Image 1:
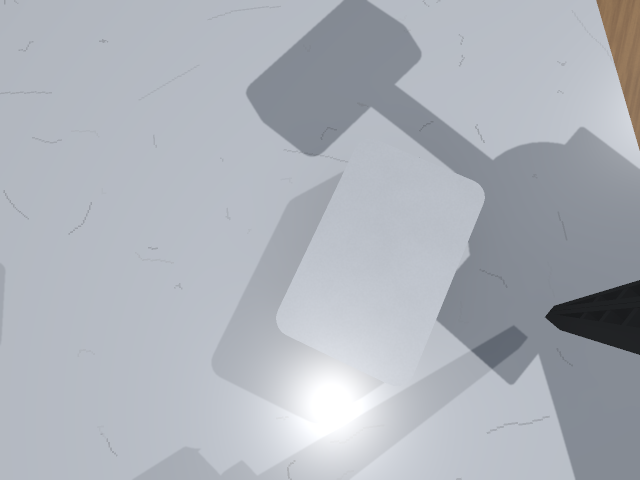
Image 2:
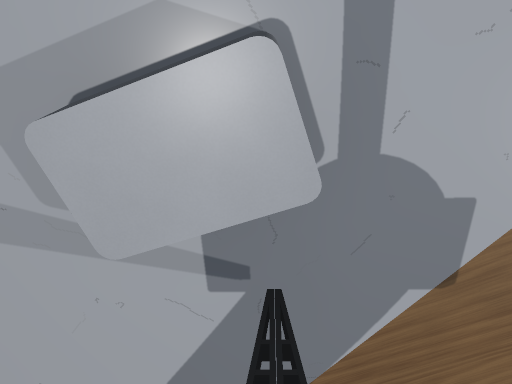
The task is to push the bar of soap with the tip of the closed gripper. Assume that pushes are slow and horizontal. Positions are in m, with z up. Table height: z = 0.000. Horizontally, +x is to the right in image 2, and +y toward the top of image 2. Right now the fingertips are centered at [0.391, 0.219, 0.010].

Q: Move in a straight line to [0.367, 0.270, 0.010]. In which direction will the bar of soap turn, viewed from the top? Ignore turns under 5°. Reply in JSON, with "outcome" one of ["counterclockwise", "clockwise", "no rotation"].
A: {"outcome": "no rotation"}

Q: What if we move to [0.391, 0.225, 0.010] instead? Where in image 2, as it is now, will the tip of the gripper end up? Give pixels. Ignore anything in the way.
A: [274, 285]

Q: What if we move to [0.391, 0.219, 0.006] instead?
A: [274, 287]

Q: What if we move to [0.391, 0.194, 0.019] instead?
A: [273, 354]

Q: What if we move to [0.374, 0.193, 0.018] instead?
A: [233, 353]

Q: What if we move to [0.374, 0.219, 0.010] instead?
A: [232, 295]

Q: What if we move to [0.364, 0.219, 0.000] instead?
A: [212, 278]

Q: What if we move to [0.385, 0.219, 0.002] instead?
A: [260, 281]

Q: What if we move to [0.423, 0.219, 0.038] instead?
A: [368, 354]
